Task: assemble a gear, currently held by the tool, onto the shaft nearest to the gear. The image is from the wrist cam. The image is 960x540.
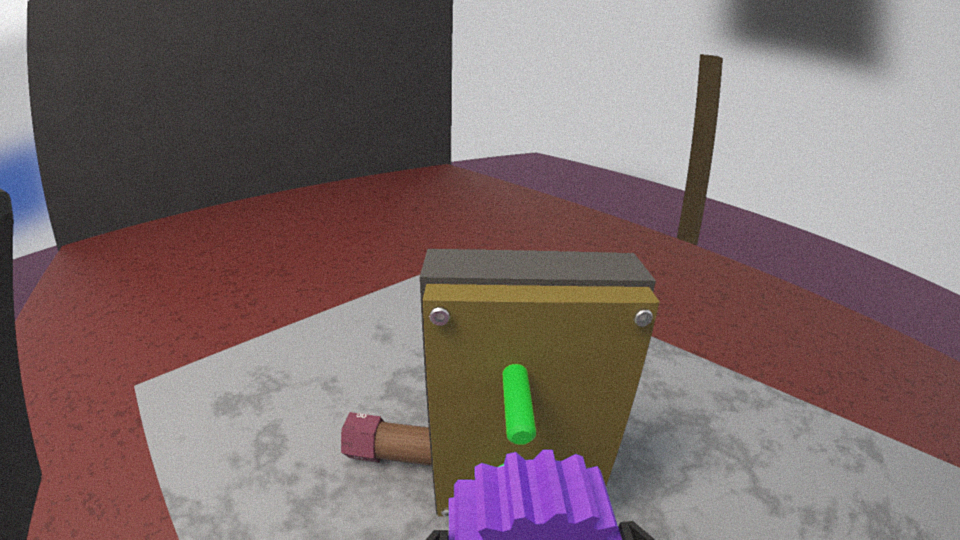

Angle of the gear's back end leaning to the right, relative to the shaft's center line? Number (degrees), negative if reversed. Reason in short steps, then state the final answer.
Leading end at [527, 500]
10 mm back along its center line: [532, 532]
If it were straight, that would be at [531, 533]
The difference has a component of 1.8 px to the right
At about 4.27 px/mm, that's 1.8 / 4.27 = 0.4 mm
Its back end leans asin(0.4 / 10) = 2° that way, so its leading end points to the left
Final answer: 2
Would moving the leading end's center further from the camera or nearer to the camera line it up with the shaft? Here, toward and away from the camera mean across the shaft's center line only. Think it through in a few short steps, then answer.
Leading end at [527, 500], shaft at [521, 437]
Gap along the axis ≈ 25.1 mm
Pushed straight on, it lands at [521, 430]
Its miss has a component of 7.4 px nearer to the camera
Scale that way ≈ 2.28 px/mm
Offset = 7.4 / 2.28 = 3.2 mm
Final answer: further
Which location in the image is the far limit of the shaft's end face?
[522, 444]
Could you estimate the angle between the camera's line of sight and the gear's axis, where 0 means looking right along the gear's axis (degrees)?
56 degrees
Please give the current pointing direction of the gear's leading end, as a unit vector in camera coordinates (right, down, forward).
[-0.04, -0.42, 0.91]
